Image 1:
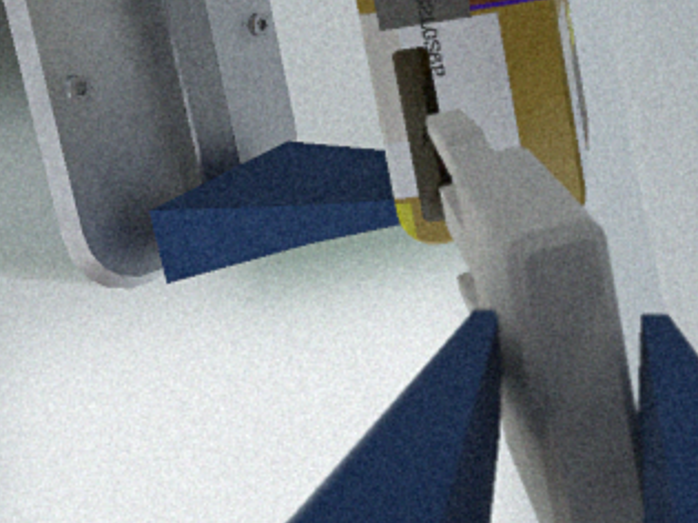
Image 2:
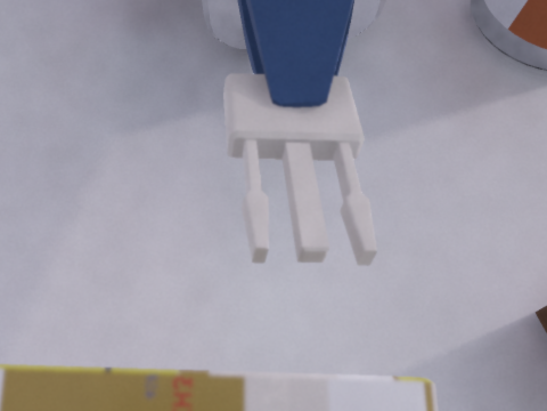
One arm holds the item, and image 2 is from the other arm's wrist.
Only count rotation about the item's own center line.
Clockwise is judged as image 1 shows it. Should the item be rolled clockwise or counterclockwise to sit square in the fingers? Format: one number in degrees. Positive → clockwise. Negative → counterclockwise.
11

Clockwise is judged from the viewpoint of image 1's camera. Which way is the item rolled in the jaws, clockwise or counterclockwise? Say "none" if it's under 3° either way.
counterclockwise
